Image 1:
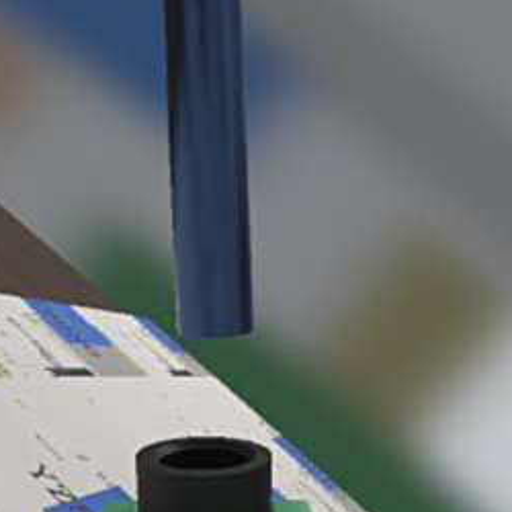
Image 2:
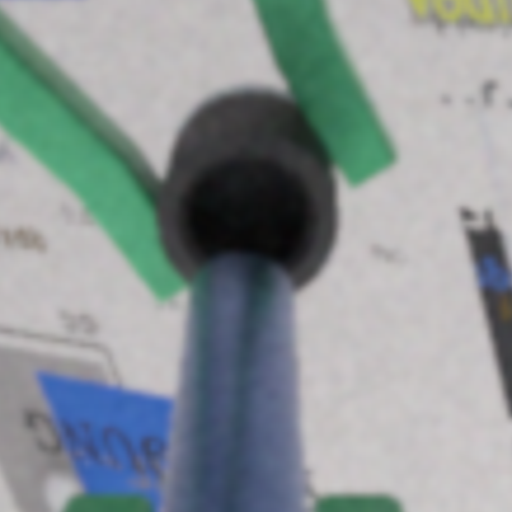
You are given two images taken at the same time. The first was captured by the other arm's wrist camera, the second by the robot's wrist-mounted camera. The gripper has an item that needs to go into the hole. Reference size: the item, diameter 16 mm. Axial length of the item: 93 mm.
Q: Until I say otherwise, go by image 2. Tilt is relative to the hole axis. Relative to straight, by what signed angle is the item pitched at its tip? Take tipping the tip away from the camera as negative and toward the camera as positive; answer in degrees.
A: -2°

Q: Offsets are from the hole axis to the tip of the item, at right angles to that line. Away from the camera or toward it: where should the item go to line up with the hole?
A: Toward it
